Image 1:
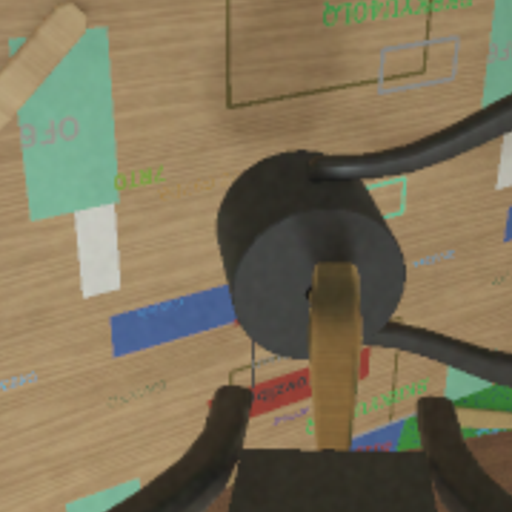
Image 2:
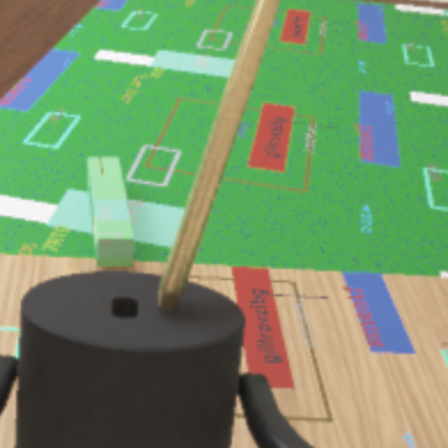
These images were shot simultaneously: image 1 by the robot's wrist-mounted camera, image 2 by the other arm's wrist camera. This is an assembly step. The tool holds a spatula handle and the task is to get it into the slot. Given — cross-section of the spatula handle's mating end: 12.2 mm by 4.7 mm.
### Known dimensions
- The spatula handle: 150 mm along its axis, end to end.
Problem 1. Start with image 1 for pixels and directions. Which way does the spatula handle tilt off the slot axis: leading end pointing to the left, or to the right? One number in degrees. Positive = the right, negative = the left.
7
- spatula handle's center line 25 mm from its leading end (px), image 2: (201, 198)
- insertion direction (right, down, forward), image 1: [-0.20, -0.46, 0.86]
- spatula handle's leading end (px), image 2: (165, 307)
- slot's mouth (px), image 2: (124, 307)
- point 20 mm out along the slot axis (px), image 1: (345, 333)
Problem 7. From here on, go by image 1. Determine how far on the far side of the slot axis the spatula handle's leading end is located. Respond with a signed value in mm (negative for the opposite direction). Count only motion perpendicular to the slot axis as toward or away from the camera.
-7.7
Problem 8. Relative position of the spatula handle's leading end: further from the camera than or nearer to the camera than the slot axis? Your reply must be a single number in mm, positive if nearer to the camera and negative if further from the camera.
7.7
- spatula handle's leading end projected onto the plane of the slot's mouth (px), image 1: (334, 265)
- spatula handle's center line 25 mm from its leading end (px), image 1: (335, 295)
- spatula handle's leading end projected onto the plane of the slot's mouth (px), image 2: (164, 312)
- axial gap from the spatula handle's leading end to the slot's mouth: 1.1 mm
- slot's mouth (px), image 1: (329, 292)
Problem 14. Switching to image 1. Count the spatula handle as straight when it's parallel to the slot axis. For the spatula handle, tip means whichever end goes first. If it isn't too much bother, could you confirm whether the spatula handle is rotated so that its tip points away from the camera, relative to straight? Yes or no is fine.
Yes
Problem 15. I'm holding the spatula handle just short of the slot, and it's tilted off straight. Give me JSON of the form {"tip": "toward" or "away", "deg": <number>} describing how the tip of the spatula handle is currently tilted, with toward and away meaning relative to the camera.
{"tip": "away", "deg": 19}
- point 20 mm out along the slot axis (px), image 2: (131, 218)
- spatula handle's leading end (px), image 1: (335, 267)
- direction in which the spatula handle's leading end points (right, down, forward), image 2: [-0.32, 0.95, 0.00]
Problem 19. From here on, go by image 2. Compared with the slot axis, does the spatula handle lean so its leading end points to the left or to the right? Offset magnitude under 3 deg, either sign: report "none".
left
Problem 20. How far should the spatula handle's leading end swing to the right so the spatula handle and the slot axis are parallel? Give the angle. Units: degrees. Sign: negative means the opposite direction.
14
